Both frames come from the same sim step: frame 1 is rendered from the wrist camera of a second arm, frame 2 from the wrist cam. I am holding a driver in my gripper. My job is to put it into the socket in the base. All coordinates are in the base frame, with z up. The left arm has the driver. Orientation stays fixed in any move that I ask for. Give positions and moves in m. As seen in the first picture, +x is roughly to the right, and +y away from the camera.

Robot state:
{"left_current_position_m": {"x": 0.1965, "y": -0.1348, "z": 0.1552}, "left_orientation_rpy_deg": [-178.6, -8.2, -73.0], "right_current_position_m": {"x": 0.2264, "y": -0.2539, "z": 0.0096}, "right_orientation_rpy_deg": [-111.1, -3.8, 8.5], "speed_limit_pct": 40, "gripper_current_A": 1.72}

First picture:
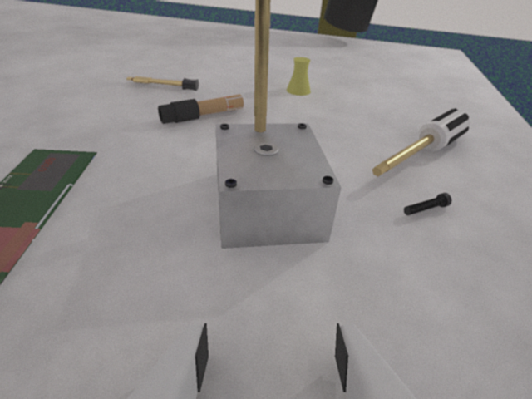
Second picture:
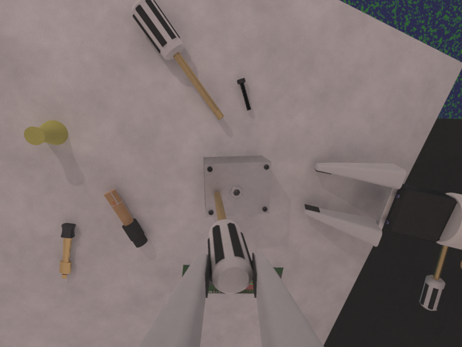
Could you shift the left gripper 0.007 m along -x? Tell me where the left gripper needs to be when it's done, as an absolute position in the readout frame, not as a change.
{"x": 0.1895, "y": -0.1348, "z": 0.1552}
